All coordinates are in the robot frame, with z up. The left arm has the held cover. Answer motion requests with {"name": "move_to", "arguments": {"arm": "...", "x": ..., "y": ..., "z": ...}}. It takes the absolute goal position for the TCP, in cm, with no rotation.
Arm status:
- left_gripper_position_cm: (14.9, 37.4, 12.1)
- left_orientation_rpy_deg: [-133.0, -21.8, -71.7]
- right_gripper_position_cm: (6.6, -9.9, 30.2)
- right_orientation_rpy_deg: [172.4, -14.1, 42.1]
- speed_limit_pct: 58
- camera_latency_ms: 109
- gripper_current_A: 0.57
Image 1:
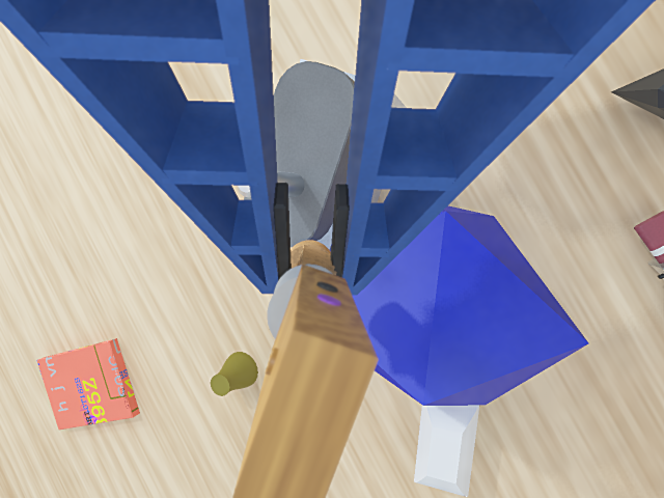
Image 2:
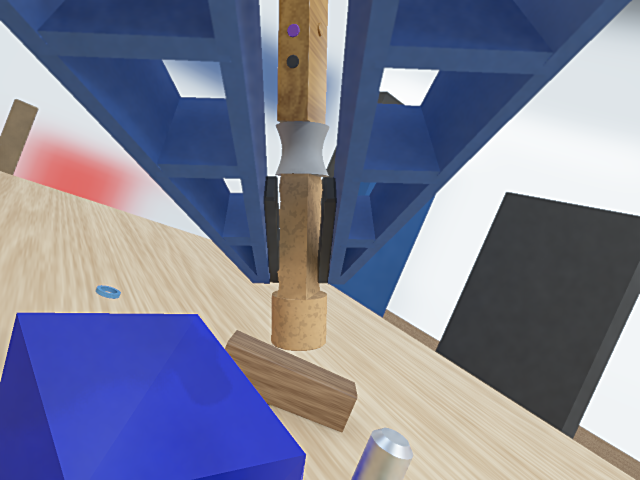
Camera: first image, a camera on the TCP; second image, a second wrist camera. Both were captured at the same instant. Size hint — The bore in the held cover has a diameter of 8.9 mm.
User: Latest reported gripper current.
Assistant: 0.57 A

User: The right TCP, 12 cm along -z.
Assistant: {"name": "move_to", "arguments": {"arm": "right", "x": 6.6, "y": -9.9, "z": 18.2}}

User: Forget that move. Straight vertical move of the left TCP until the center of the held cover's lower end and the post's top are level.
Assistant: {"name": "move_to", "arguments": {"arm": "left", "x": 14.9, "y": 37.4, "z": 11.7}}
